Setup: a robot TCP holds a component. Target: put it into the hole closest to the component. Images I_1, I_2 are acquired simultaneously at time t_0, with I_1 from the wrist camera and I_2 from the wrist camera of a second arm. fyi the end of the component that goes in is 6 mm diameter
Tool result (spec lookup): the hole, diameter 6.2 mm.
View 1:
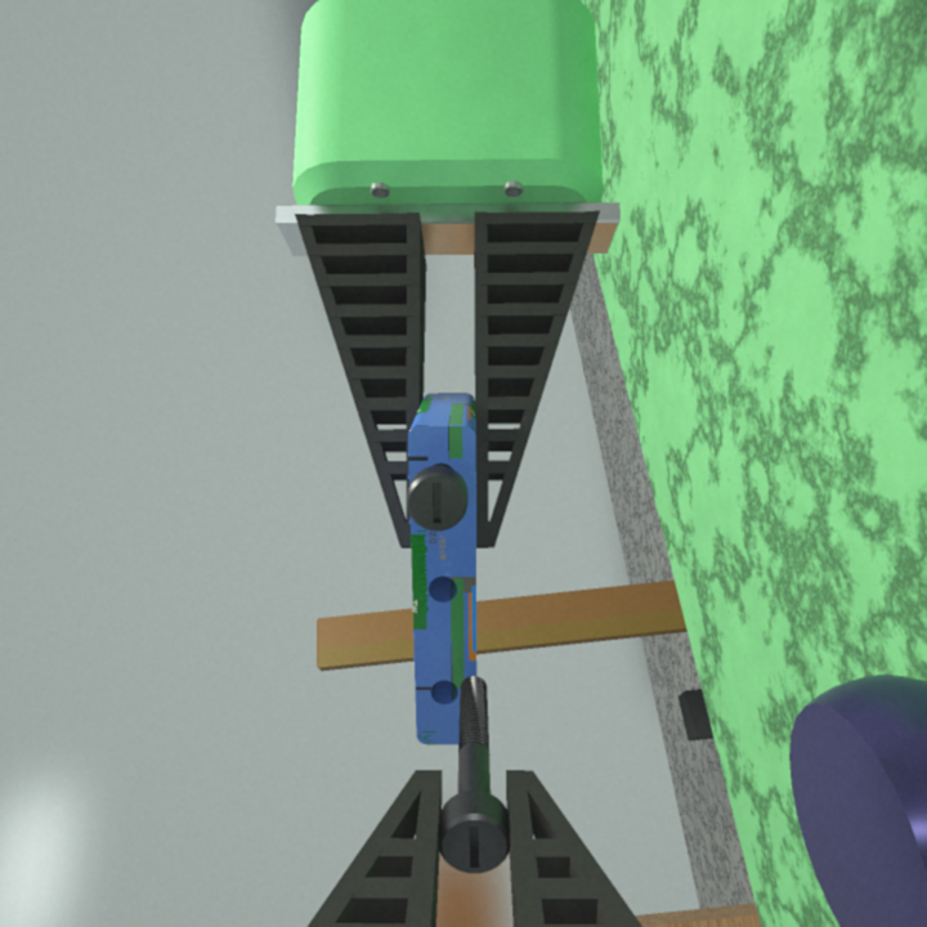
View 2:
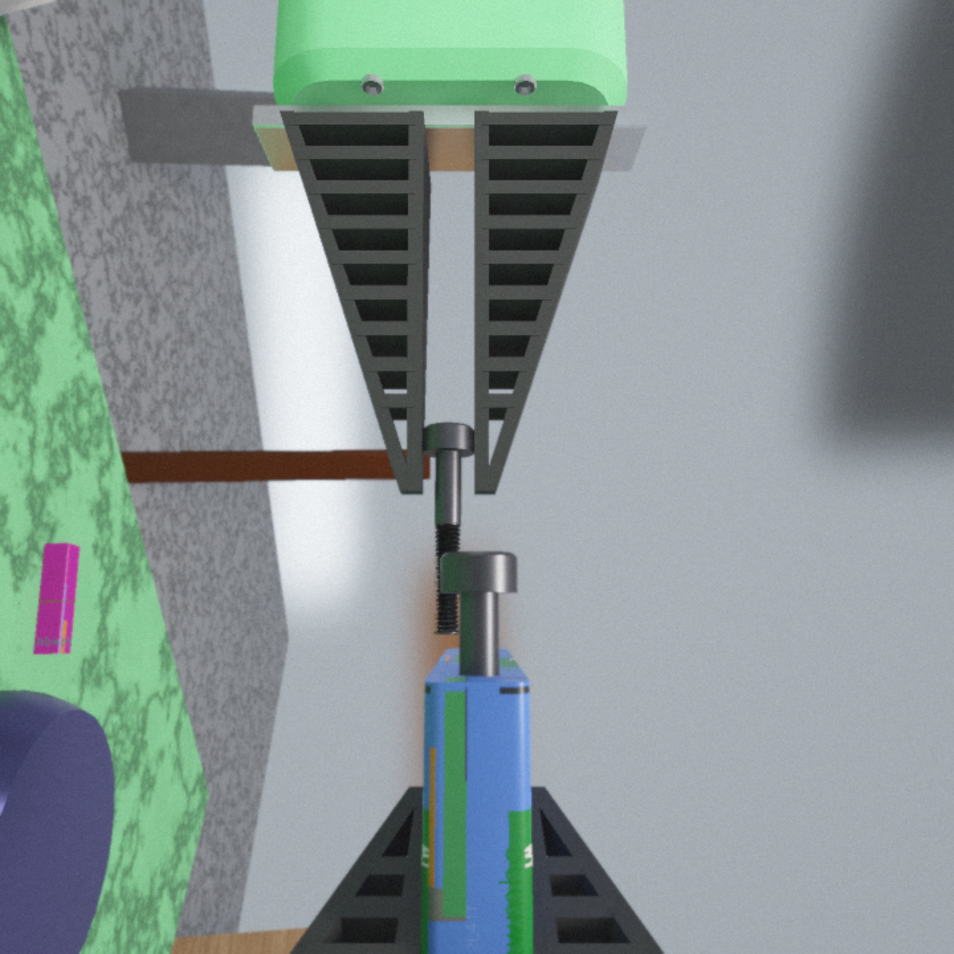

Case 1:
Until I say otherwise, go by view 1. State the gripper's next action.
Move the component 6.4 mm to the left and 4.1 mm further from the camera. Then slide it straight in.
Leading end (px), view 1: x=473, y=687
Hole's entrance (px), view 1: x=444, y=692
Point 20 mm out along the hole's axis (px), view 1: x=440, y=749
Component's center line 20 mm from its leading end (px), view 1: x=473, y=745
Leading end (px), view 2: x=447, y=634
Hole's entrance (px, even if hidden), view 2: x=478, y=652
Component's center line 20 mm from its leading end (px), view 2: x=447, y=538
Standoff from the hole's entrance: 4.0 mm
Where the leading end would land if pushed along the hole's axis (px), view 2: x=446, y=653
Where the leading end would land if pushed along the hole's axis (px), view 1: x=473, y=677
